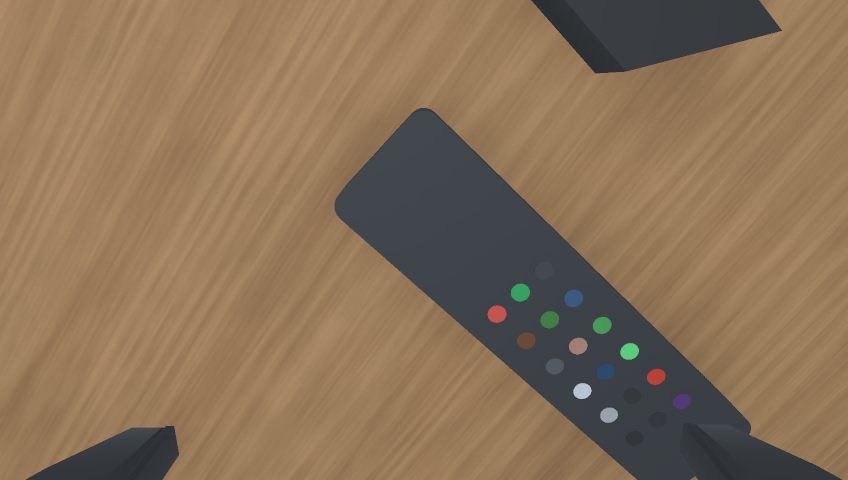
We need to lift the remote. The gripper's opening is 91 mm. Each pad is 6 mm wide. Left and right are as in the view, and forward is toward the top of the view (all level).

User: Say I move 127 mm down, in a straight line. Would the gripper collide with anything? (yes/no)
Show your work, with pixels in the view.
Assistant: Path of the gripper's tip: (428, 438) to (426, 237)
Height above the table: 117 mm to -11 mm
After 97 mm, a finger hits the remote at (554, 252).
Answer: yes

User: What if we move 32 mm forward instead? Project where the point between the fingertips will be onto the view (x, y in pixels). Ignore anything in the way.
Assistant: (428, 271)

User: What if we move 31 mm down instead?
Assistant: (427, 352)

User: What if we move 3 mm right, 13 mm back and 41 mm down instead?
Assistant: (438, 376)

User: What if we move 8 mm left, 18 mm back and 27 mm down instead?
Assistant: (395, 424)
